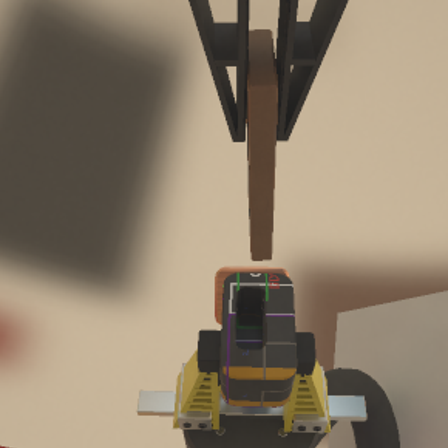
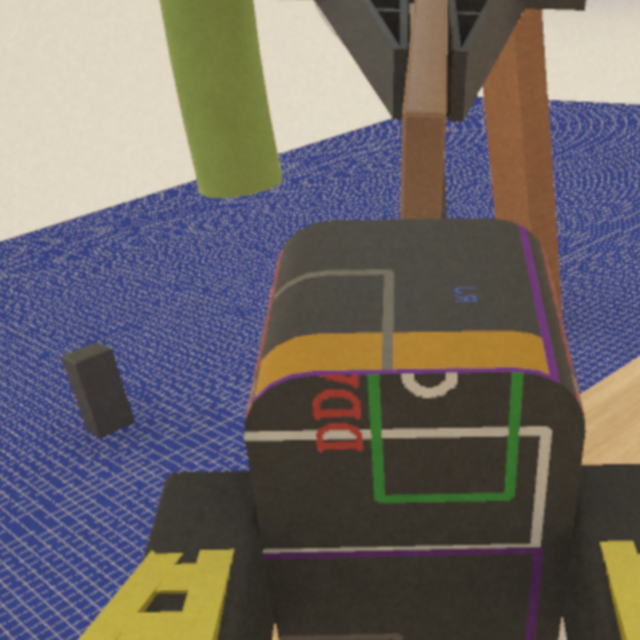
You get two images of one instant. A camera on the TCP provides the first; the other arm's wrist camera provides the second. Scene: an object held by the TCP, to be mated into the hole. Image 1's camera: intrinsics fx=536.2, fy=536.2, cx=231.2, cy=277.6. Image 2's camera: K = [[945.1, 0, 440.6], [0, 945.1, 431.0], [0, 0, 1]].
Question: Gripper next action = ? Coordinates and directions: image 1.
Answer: Swing the object's rear end 2 degrees right, pivoting on its tip. Turn it 2 degrees clockwise, as seen from its rear end. Move the object 3 mm closer to the camera. Then push it straight in.
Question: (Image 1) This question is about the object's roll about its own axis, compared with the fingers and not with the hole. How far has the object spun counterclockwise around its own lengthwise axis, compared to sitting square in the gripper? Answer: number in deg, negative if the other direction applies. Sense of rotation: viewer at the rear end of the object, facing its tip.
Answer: 0
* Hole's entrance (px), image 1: (250, 317)
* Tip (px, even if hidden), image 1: (259, 233)
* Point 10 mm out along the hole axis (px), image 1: (251, 304)
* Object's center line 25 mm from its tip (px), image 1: (260, 180)
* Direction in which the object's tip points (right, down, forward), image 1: [0.04, 0.58, 0.82]
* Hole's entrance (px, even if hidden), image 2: (440, 386)
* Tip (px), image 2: (421, 186)
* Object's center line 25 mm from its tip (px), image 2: (425, 127)
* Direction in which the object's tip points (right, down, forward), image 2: [-0.01, 0.64, -0.77]
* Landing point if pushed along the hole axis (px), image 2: (428, 369)
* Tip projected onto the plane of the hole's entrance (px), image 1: (254, 311)
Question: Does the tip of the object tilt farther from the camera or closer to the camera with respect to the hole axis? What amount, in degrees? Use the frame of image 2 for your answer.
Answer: 0 degrees
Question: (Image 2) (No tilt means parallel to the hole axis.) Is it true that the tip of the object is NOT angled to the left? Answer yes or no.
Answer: no
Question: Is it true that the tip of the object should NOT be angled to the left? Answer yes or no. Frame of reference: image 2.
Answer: yes
